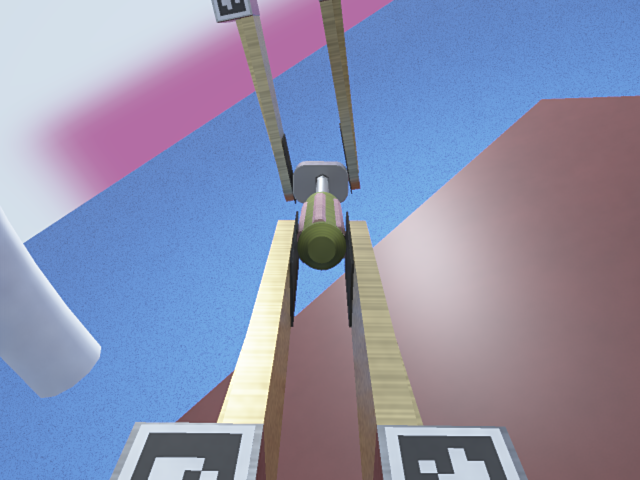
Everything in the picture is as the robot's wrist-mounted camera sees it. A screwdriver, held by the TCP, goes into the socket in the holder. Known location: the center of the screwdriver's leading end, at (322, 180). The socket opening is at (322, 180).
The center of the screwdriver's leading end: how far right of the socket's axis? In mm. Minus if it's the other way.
0
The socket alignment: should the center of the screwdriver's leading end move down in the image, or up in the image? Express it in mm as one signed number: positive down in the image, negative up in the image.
0
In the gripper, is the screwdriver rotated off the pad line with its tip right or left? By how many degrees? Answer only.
0°
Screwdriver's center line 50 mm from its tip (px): (322, 198)
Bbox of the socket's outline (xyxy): [316, 175, 327, 186]
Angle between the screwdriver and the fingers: 10°
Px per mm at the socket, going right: 2.0
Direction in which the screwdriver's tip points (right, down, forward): [0.01, -0.25, 0.97]
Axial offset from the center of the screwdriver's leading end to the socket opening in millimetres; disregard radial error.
Unclear from nearly end-on: probably 0 to 7 mm. A look from the side would help.
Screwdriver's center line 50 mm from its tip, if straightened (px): (322, 198)
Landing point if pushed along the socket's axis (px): (322, 180)
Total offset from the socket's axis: 0 mm
